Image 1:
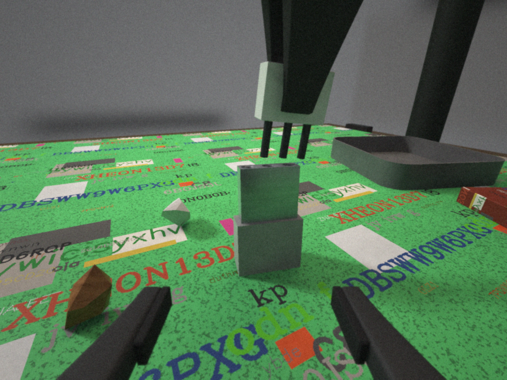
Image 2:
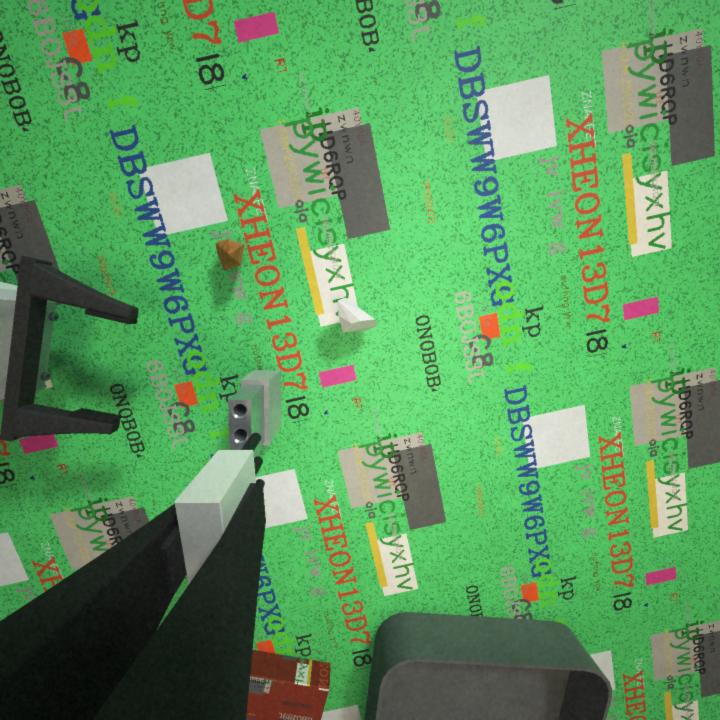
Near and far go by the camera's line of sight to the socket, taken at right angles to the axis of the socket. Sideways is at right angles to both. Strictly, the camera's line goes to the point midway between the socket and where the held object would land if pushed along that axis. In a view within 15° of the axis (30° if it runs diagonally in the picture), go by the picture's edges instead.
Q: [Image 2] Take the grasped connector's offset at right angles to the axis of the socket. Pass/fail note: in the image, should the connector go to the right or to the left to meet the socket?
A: To the left

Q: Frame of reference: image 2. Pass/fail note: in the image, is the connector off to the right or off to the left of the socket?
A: Off to the right

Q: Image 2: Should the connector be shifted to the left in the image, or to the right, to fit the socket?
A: It should be shifted to the left.

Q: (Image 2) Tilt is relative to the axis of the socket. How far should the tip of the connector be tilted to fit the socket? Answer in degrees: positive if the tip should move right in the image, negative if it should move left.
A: -3°

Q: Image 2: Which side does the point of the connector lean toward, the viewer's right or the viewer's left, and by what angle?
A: The viewer's right, 3°

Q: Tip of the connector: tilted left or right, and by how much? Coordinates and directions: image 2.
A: Right by 3°

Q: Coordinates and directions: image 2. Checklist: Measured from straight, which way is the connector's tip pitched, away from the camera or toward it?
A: The tip is pitched 8° toward the camera.

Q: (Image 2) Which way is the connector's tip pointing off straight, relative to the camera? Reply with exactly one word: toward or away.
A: toward

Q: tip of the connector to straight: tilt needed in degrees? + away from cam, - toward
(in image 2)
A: +8°

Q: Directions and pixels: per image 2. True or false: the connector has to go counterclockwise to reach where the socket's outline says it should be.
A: False.

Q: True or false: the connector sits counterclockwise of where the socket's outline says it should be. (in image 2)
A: True.

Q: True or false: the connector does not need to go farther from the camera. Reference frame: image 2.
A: True

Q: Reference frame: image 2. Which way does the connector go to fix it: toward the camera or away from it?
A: Toward the camera, 6 mm.

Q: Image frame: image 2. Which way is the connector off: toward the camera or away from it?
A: Away from the camera, 6 mm.
